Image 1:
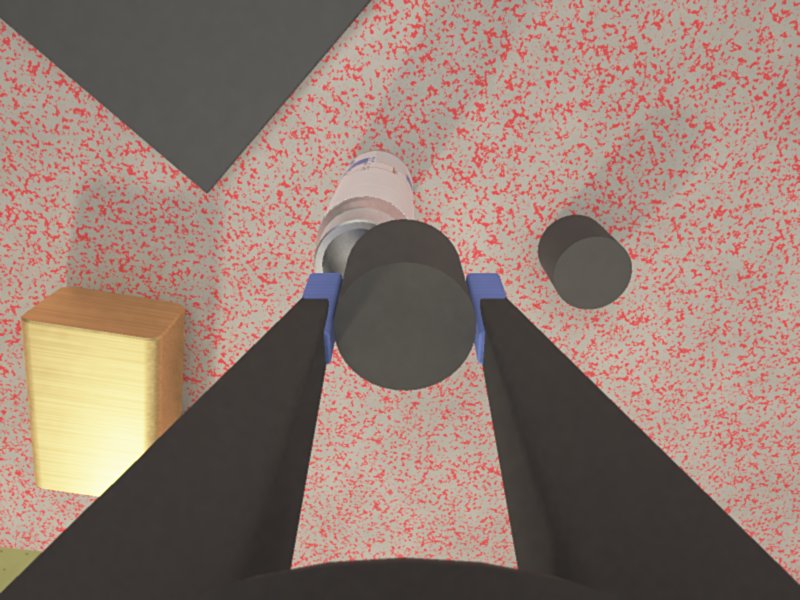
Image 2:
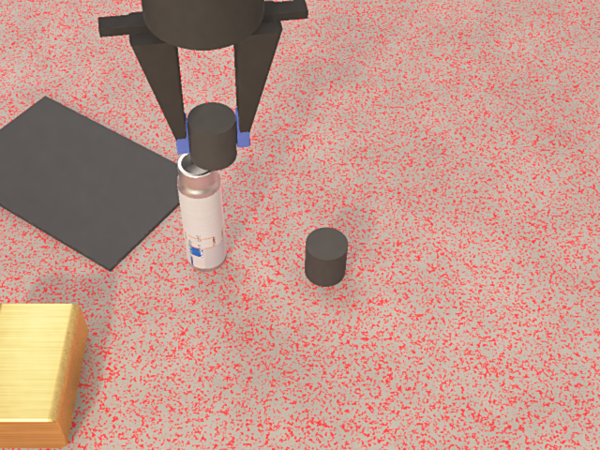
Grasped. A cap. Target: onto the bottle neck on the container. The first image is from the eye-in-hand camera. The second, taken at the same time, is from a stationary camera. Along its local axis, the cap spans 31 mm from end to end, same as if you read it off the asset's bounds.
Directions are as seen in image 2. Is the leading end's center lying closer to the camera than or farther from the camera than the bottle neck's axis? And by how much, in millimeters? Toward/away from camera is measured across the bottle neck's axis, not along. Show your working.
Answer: Image 2: leading end at [213, 154], bottle neck at [197, 162]
Image 1: leading end at [403, 275], bottle neck at [361, 266]
Let g be the gap along the axis, d the offset away from image 2's camera, and s the offset to the right in image 2
s ≈ 11.2 mm
In image 2 it looks 4.2 mm out along the axis: 0.71 g + 0.7 d - 0.01 s = 4.2
In image 1 it looks 0.0 mm out along the axis: 0.35 g - 0.92 d - 0.16 s = 0.0
Solving: g = 5.8 mm, d = 0.3 mm
Answer: Farther, 0.3 mm
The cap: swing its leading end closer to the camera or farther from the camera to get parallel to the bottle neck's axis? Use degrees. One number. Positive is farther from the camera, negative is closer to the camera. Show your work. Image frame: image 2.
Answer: If it were straight, the cap would be seen about 46° from end-on
It's seen about 45° from end-on
Its tail end leans 46 - 45 = 1° closer to the camera, so its leading end points farther from the camera
Answer: -1
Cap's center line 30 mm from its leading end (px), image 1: [404, 327]
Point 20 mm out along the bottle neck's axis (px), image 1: [355, 296]
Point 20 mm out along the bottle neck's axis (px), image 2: [194, 140]
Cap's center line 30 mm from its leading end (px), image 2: [211, 119]
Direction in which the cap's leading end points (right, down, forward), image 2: [-0.03, 0.65, 0.76]
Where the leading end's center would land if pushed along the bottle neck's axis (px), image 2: [214, 160]
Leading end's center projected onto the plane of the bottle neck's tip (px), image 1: [403, 267]
